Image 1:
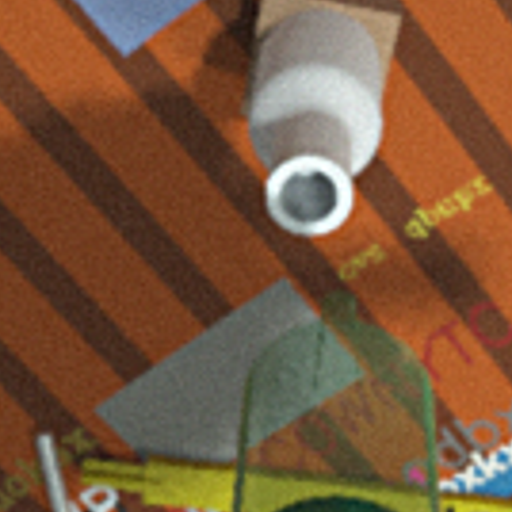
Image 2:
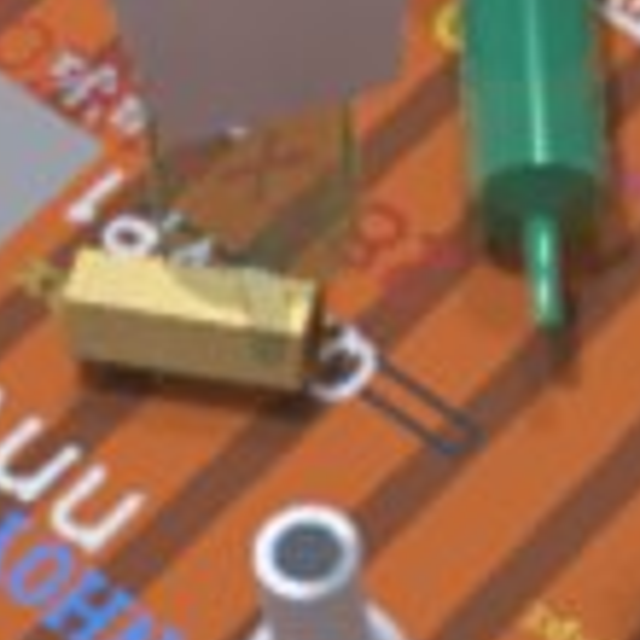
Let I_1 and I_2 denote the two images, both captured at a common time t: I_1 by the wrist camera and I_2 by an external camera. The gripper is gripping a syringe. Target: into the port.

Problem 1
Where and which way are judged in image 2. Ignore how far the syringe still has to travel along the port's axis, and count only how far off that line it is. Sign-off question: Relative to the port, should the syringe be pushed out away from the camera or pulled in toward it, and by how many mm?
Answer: In toward the camera, 3.6 mm

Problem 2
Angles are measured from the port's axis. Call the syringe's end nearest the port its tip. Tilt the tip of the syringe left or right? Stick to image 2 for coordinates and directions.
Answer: Right

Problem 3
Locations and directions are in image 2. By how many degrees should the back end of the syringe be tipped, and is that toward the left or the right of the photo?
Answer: 3°, toward the left.
